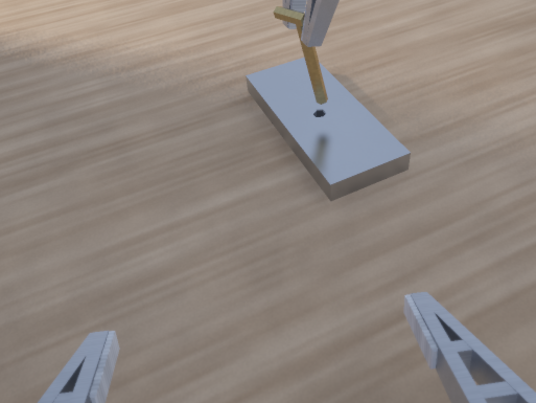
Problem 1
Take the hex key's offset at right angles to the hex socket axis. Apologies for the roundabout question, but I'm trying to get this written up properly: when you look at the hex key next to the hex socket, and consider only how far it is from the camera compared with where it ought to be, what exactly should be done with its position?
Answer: Move it farther from the camera

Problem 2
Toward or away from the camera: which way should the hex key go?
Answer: Away from the camera

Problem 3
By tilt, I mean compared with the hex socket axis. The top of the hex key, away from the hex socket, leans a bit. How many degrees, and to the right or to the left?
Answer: 10° to the left

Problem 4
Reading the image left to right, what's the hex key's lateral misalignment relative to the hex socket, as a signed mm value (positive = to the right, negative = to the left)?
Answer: +1 mm

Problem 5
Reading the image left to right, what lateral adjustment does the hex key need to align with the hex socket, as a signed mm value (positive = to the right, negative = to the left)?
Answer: -1 mm

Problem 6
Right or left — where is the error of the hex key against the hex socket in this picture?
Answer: Right
